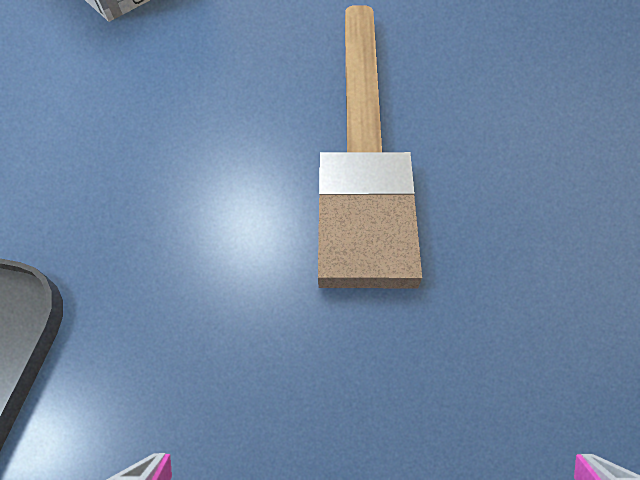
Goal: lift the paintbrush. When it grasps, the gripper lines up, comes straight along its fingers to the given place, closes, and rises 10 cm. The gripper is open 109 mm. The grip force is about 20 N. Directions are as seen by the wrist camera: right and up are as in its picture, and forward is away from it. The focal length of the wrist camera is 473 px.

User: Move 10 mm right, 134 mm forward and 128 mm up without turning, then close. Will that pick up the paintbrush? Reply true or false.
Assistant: true

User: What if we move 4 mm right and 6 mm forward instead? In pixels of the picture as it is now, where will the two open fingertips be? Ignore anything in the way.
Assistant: (193, 455) and (578, 455)

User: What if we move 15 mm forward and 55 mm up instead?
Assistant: (187, 262) and (547, 259)
